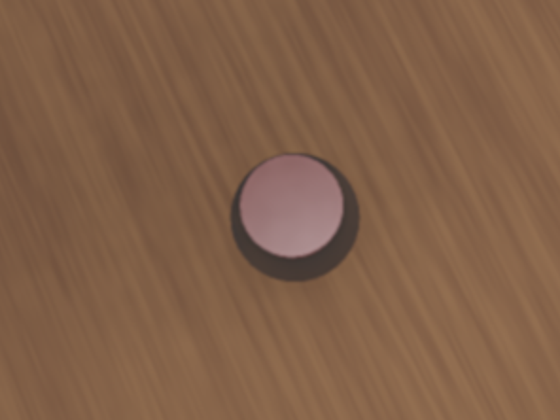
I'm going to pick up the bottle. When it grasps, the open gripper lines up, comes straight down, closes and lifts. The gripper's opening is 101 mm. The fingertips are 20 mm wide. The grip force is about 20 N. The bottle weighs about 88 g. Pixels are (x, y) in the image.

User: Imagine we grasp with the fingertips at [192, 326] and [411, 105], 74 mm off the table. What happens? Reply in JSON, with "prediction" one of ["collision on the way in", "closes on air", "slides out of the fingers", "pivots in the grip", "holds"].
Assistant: {"prediction": "holds"}
